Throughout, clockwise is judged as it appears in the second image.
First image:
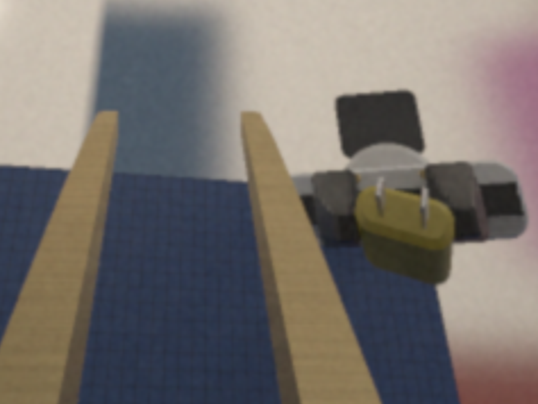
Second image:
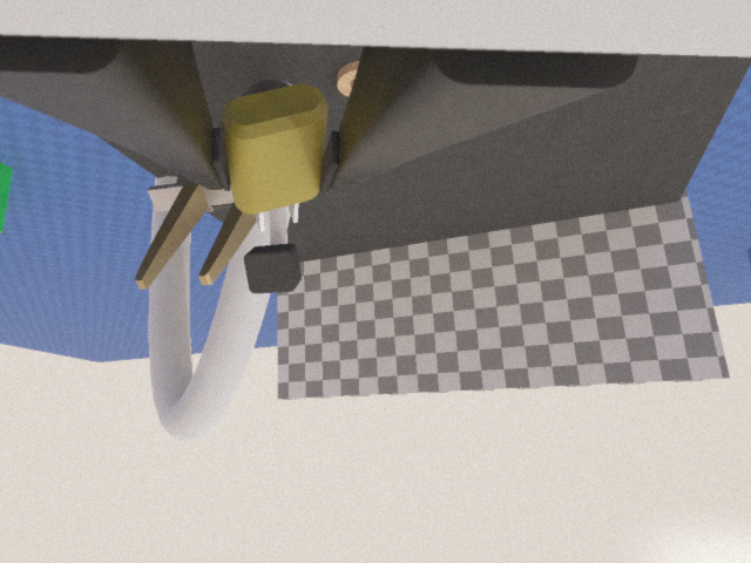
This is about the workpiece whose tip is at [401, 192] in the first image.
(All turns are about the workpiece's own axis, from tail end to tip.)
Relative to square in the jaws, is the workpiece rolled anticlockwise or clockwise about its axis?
Anticlockwise
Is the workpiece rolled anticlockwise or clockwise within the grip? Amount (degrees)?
18 degrees anticlockwise
